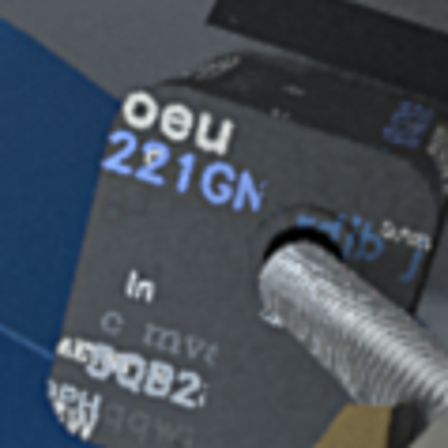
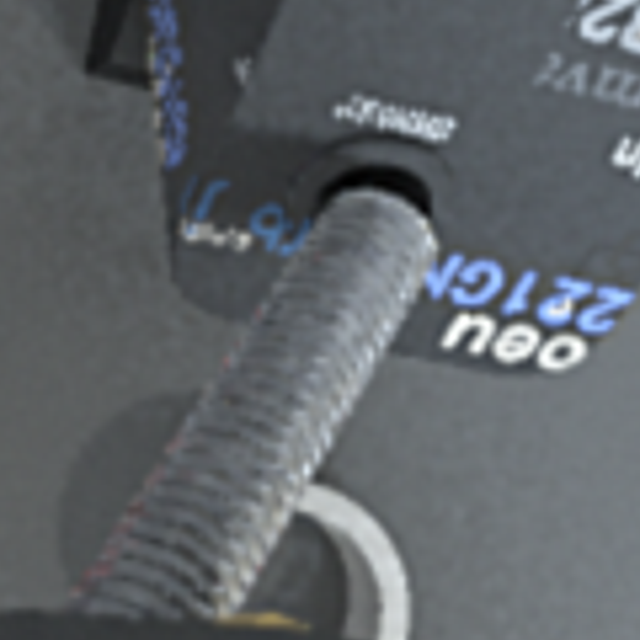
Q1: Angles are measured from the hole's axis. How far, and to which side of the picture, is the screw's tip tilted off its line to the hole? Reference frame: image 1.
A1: 29° to the left

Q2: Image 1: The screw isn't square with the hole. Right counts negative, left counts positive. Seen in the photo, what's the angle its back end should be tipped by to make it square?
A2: 29°

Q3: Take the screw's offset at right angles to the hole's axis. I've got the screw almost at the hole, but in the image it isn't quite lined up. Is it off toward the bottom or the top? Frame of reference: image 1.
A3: bottom

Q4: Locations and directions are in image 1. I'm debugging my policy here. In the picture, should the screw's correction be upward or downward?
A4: Upward

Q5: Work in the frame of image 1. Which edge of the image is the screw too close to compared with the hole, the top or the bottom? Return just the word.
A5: bottom
